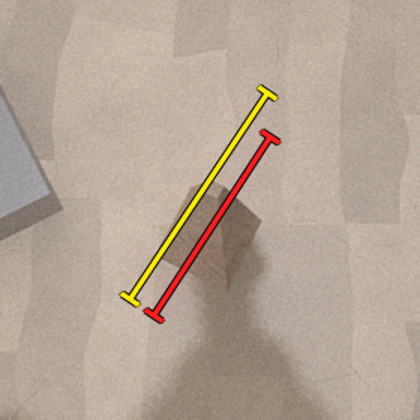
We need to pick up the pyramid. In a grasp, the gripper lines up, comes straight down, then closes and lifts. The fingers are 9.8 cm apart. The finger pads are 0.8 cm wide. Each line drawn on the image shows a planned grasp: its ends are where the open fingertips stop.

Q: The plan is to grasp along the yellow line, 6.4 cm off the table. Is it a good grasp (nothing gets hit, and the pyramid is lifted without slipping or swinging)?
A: Yes.
